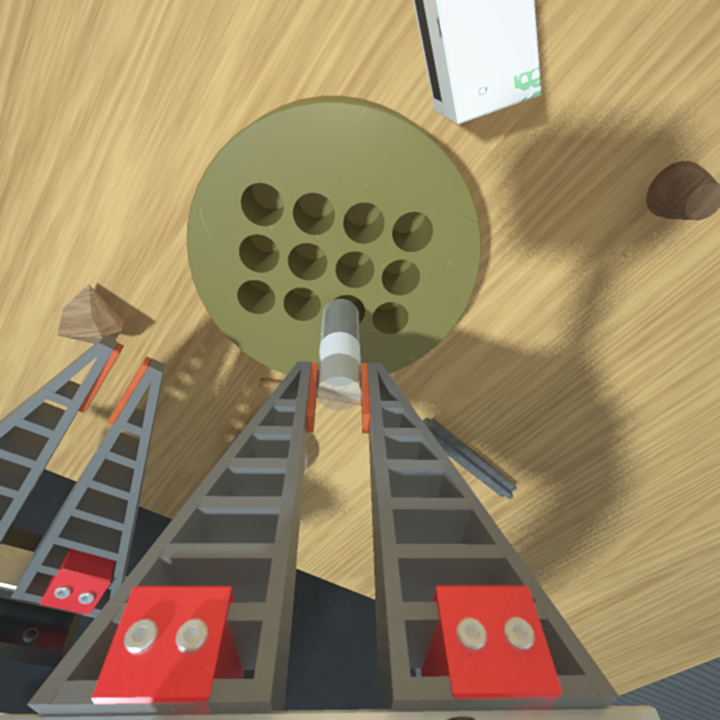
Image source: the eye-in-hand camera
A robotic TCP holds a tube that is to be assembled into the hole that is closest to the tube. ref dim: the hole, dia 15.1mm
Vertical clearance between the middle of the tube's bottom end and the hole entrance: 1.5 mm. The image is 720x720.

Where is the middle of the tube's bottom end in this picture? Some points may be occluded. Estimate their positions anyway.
(340, 313)
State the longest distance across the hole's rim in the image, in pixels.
37 px
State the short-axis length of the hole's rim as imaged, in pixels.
33 px
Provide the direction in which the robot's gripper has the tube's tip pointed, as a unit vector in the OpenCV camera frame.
[-0.02, -0.61, 0.79]
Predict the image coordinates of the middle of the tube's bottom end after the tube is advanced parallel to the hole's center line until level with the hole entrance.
(340, 311)
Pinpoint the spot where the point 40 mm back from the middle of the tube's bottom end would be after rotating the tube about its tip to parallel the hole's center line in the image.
(339, 371)
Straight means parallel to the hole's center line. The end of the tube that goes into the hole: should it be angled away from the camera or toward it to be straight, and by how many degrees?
Away from the camera, 3°
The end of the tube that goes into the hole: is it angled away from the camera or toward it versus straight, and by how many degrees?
Toward the camera, 3°
